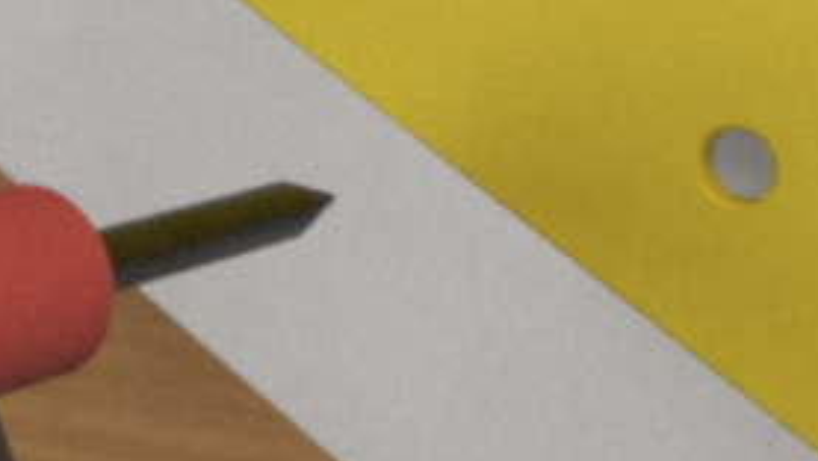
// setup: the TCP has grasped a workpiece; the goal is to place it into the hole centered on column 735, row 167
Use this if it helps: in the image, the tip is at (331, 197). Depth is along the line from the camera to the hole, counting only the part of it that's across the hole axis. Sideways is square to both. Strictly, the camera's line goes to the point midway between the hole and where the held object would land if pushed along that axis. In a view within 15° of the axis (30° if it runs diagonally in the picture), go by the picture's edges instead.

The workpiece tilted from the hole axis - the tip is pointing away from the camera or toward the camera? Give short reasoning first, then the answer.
If it were straight, the workpiece would be seen about 29° from end-on
It's seen about 33° from end-on
Its tail end leans 33 - 29 = 4° away from the camera, so its tip points toward the camera
Answer: toward

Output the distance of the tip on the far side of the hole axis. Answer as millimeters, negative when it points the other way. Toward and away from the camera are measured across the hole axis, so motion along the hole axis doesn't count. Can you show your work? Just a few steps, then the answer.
Tip at (331, 197), hole at (735, 167)
Gap along the axis ≈ 10.0 mm
Pushed straight in, it lands at (393, 172)
Its miss has a component of 308.7 px away from the camera
Scale that way ≈ 12.94 px/mm
Offset = 308.7 / 12.94 = 23.9 mm
Answer: 23.9

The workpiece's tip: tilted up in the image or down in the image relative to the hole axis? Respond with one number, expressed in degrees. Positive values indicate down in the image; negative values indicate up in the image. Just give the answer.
4
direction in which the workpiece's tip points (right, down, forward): [0.63, -0.04, 0.77]
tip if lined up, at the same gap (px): (685, 194)
